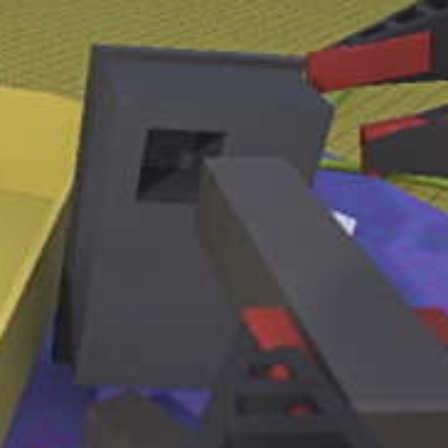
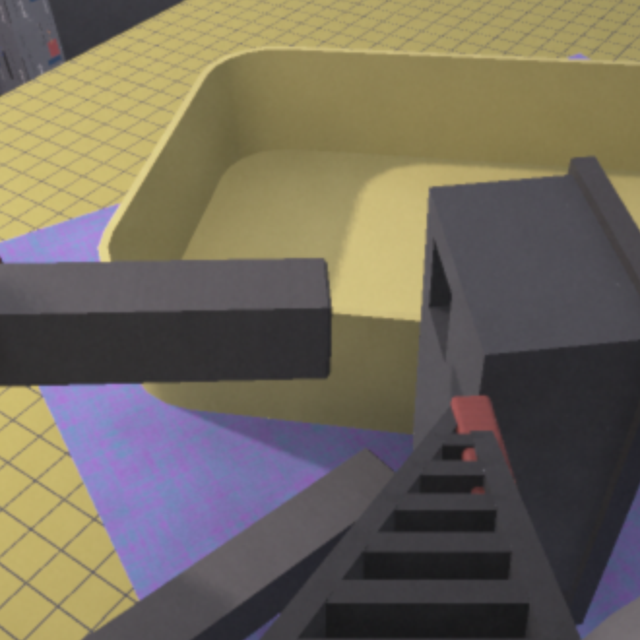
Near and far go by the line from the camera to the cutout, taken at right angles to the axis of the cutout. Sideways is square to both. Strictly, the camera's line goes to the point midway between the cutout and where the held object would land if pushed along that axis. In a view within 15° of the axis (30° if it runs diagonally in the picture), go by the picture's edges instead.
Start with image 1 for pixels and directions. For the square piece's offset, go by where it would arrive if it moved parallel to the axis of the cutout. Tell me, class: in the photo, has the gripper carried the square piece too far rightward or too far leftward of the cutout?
It has carried it too far rightward.
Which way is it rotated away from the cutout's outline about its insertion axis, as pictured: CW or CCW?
CCW
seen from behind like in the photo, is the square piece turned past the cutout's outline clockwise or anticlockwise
anticlockwise
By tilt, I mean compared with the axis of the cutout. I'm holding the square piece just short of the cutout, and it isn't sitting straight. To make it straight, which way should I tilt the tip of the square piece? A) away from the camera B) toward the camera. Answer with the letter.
B
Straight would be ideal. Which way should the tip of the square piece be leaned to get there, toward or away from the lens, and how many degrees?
Toward the lens, 4.2°
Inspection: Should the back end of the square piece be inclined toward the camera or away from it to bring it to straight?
The back end should be inclined 4.2° away from the camera.
